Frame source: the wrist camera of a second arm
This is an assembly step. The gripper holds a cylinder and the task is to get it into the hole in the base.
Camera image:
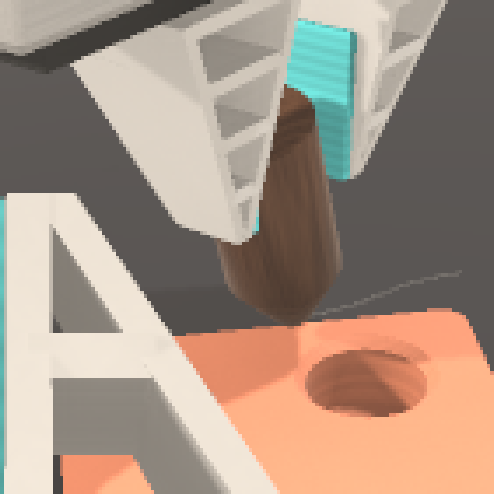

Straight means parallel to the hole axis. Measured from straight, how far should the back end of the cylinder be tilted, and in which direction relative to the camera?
14°, away from the camera
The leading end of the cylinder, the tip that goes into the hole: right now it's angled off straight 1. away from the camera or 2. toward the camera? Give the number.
1
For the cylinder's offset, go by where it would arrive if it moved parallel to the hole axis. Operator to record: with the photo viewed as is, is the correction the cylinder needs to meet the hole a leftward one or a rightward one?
Rightward
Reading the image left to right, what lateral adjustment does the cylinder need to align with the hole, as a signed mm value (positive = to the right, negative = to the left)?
+12.3 mm
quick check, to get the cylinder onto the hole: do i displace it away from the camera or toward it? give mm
toward the camera, 11.9 mm
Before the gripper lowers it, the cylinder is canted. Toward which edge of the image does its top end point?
Left
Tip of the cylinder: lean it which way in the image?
Left
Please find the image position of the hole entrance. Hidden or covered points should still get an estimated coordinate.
[366, 374]
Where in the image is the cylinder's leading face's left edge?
[275, 314]
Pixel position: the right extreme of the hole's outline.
[428, 375]
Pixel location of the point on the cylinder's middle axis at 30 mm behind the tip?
[265, 188]
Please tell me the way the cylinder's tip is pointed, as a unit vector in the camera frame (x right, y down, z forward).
[0.26, 0.67, 0.69]
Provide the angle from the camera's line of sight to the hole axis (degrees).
54 deg
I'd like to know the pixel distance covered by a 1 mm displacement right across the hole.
6.0
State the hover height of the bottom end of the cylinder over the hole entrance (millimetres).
4.7 mm
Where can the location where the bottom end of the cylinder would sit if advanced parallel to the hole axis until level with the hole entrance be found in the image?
[293, 335]
